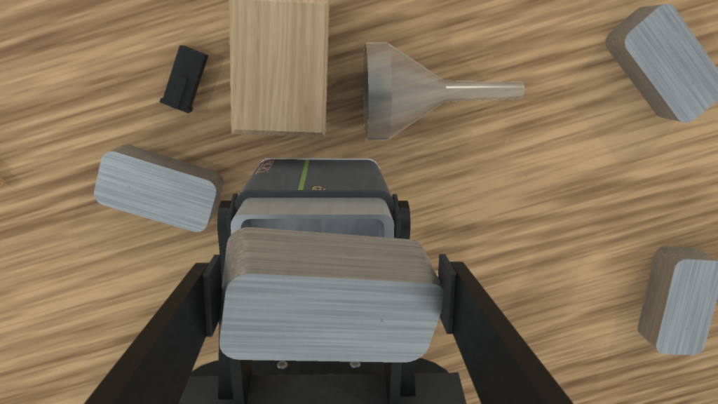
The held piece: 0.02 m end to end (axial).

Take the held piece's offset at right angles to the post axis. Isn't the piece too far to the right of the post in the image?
Yes
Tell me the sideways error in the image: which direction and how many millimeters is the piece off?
Right, 4 mm
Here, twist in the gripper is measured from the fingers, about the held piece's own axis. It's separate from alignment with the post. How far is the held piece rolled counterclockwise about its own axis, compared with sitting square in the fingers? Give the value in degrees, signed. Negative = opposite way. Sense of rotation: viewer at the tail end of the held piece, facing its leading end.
-11
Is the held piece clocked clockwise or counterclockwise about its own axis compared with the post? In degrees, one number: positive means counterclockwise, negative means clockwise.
-9
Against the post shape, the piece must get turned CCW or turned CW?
CCW
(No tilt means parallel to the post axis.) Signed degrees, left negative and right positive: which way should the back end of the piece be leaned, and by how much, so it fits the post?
-9°
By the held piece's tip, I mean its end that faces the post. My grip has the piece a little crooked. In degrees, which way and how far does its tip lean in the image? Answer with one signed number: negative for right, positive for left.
9°
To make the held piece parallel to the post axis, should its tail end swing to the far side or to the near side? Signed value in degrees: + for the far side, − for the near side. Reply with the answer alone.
-16
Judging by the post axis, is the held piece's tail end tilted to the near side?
no
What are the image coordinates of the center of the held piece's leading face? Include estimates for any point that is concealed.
(324, 273)
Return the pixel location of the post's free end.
(313, 249)
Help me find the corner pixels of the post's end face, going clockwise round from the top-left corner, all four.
(230, 214), (394, 214), (392, 282), (233, 283)
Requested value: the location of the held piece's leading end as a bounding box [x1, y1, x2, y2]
[219, 224, 428, 314]
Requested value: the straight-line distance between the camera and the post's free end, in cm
18.0 cm
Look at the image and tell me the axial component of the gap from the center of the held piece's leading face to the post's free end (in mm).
19 mm
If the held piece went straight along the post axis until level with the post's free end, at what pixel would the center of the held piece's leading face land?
(325, 250)
